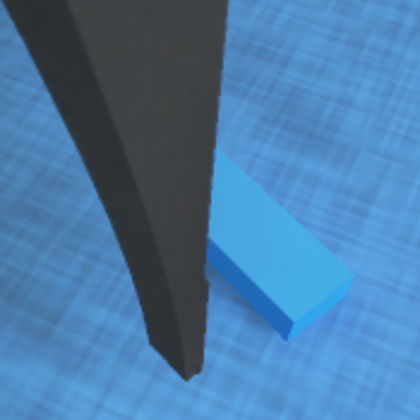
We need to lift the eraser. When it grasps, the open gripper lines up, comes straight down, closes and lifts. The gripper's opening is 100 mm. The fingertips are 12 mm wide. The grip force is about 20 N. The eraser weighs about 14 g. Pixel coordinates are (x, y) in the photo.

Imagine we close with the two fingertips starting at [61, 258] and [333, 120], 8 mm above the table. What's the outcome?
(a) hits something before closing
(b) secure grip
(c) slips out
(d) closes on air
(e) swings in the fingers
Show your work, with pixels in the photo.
Way in: clear.
The fingers overlap it by 5 mm from their tips.
Width at the pads: 23 mm
Once gripped, the pads press on it head-on.
Weight: about 14 g
Center of mass: [251, 241], 25 mm horizontally from the middle of where it's gripped
The pads can hold that.
Answer: b
